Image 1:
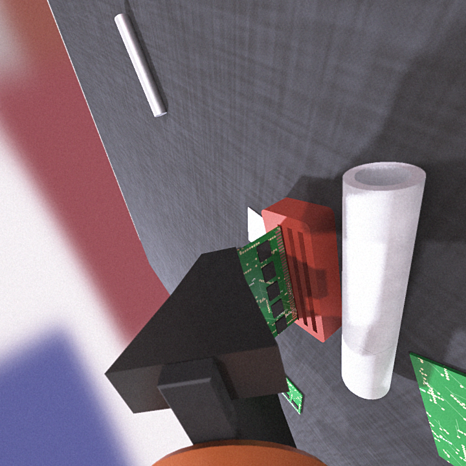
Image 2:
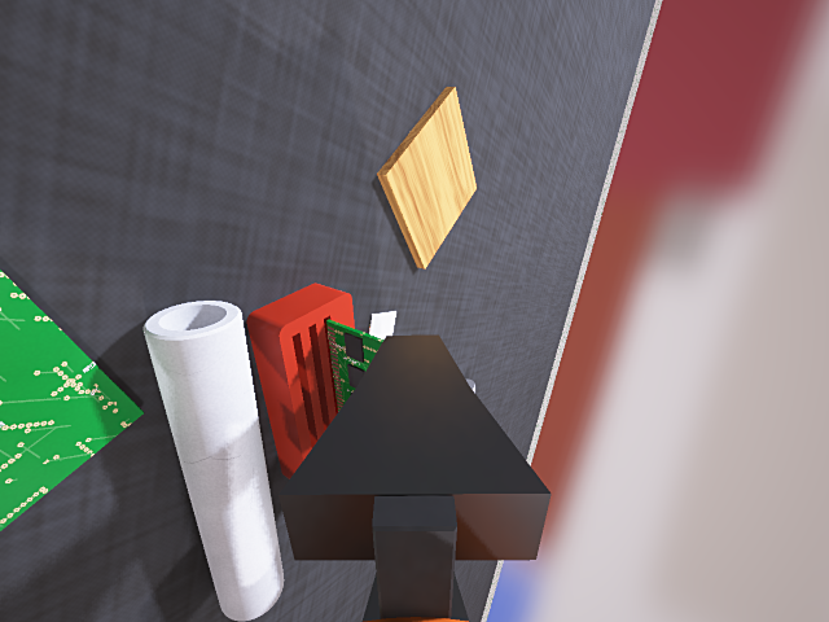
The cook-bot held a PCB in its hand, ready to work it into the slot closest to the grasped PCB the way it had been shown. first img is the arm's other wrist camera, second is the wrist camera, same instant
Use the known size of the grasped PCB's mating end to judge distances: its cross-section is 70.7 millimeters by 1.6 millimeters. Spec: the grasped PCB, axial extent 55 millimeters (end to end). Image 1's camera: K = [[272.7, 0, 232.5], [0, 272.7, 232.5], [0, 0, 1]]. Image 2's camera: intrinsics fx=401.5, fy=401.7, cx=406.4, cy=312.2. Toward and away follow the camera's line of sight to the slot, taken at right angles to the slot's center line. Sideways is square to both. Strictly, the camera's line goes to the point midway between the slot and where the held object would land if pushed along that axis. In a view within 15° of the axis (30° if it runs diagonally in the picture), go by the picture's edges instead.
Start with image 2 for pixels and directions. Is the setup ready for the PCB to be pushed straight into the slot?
Yes. It's lined up and straight, so slide it straight in.
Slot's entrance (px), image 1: (289, 276)
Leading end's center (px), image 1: (288, 276)
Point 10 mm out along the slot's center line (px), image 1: (277, 285)
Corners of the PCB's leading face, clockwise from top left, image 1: (278, 228), (280, 228), (297, 317), (295, 316)
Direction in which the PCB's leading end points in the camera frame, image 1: [0.80, -0.45, 0.41]
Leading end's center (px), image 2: (336, 393)
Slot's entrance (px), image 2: (336, 392)
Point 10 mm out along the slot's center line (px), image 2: (354, 401)
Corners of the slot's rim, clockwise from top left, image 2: (323, 319), (330, 315), (346, 451), (341, 456)
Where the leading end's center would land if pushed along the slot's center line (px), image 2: (336, 392)
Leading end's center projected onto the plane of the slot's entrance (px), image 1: (289, 276)
